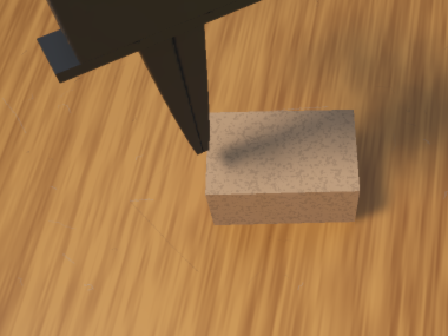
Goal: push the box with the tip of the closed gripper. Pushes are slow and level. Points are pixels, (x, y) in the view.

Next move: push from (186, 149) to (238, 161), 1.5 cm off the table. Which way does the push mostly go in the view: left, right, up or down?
right

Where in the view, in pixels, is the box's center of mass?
(282, 168)

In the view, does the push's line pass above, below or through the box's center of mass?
Through it

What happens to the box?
It slides along with almost no turn.
